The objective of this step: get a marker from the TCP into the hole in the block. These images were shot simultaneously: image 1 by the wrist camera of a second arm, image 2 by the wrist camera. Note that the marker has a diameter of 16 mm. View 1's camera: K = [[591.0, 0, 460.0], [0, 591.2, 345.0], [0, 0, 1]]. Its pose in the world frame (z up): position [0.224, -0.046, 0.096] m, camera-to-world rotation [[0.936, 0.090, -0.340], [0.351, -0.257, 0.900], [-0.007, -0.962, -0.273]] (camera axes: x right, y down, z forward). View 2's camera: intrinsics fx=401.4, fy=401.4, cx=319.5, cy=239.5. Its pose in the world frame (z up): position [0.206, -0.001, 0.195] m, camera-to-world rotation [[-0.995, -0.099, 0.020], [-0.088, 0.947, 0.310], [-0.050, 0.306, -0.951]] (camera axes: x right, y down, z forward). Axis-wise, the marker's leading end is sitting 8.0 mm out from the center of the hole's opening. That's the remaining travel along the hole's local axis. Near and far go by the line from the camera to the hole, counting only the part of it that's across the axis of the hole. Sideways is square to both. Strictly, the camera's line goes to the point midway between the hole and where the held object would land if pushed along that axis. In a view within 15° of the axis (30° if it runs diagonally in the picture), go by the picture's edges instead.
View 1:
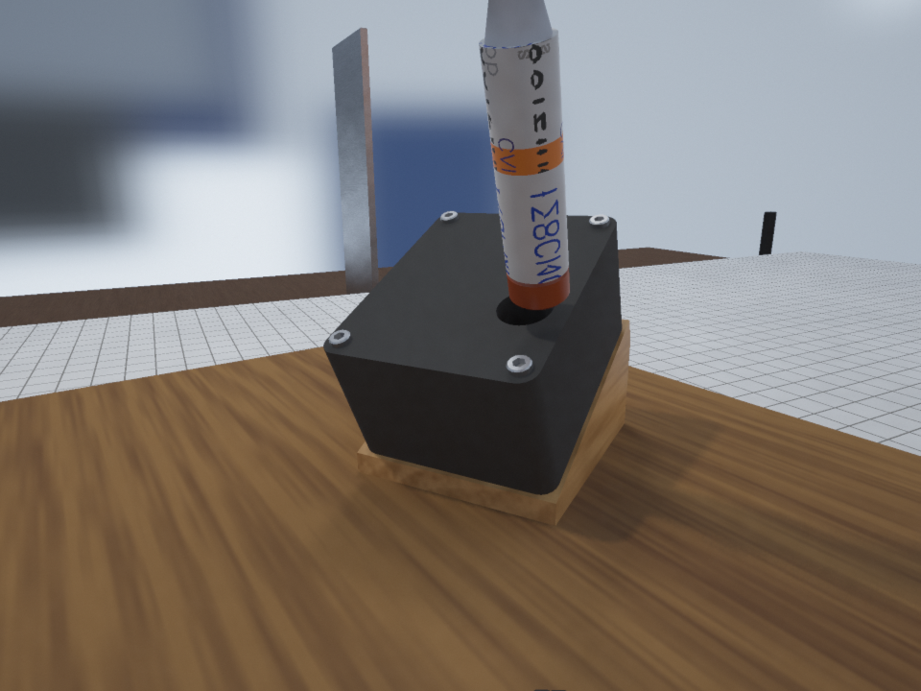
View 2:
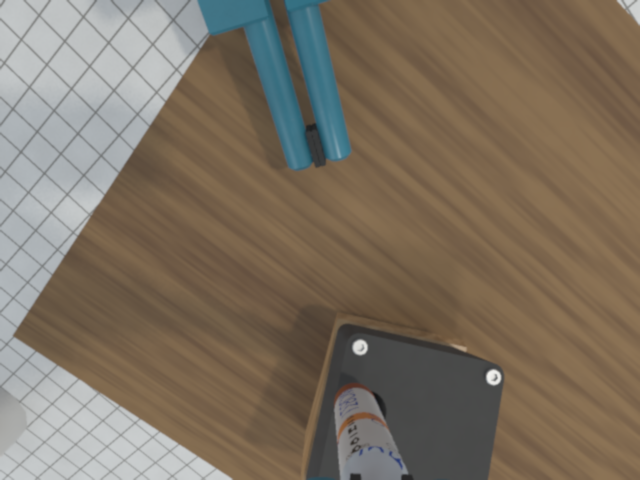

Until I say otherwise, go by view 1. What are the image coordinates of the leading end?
(539, 294)
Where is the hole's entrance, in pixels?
(524, 307)
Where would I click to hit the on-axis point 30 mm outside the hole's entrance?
(508, 211)
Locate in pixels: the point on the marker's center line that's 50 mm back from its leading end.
(523, 101)
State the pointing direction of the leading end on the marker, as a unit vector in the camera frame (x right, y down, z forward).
[0.15, 0.77, 0.62]
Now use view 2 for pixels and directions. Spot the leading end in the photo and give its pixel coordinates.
(354, 403)
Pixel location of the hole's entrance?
(366, 411)
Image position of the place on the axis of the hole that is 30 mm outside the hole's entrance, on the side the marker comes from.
(381, 439)
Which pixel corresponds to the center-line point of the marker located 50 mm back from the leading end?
(369, 459)
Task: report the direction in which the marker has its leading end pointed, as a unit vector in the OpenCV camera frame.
[0.01, 0.11, 0.99]
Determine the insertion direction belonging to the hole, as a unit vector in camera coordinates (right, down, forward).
[-0.05, 0.11, 0.99]
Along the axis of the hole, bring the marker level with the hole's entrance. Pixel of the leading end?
(351, 397)
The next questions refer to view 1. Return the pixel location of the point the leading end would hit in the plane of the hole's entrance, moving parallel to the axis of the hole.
(543, 318)
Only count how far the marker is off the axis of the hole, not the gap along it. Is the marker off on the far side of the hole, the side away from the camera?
No
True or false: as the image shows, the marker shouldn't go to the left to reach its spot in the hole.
False
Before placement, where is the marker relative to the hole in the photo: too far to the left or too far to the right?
It's too far to the right.
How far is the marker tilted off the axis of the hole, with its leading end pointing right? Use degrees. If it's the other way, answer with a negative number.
-3
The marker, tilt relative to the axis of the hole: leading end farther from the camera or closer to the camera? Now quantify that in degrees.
0°
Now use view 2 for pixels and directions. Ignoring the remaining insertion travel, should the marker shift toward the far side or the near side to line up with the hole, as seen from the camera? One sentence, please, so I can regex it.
It should shift toward the far side.
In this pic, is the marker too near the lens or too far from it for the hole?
Too near
